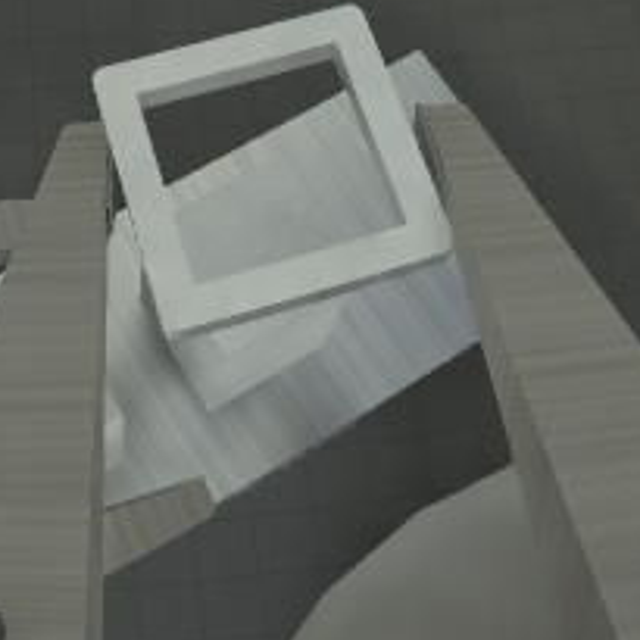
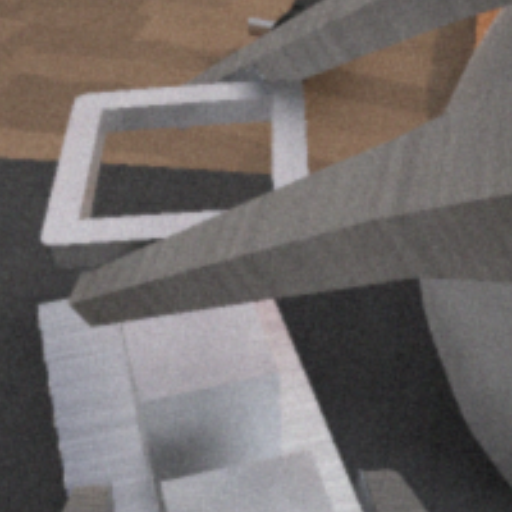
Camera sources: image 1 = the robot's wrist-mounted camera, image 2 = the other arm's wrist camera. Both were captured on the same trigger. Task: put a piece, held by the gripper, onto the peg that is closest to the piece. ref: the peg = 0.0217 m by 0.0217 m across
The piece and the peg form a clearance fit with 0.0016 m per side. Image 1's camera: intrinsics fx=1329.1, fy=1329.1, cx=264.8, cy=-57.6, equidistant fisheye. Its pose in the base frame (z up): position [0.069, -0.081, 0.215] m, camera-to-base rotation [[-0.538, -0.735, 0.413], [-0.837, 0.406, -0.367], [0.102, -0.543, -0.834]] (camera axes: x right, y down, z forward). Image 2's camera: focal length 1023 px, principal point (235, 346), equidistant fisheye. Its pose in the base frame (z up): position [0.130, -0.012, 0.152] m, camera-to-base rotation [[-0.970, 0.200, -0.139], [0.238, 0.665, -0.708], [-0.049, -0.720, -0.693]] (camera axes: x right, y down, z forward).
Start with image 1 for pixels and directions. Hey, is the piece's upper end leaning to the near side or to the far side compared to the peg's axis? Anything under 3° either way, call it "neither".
neither
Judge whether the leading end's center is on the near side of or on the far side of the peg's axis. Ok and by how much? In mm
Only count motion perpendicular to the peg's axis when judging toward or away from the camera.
near side, 1 mm
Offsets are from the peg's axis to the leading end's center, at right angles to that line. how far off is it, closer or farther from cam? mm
closer, 1 mm
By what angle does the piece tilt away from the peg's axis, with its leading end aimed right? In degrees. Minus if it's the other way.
4
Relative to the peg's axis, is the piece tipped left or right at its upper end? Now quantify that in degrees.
left, 4°
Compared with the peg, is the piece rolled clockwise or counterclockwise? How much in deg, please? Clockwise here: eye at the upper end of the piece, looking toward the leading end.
clockwise, 15°
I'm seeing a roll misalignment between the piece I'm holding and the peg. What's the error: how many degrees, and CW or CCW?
15° CW
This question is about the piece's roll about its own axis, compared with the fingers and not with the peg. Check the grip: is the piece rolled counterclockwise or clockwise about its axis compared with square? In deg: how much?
counterclockwise, 13°
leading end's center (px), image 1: (267, 173)
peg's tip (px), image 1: (250, 253)
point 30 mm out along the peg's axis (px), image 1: (273, 169)
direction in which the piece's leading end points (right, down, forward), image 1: [-0.03, 0.56, 0.83]
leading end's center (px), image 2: (184, 178)
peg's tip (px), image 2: (195, 339)
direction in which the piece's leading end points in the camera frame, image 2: [0.09, 0.67, 0.74]
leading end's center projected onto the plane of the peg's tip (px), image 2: (200, 344)
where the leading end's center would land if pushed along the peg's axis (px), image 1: (244, 262)
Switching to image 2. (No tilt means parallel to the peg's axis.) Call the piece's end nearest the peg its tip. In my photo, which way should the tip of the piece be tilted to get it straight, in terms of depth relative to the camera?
Toward the camera
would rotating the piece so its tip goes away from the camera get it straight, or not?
no
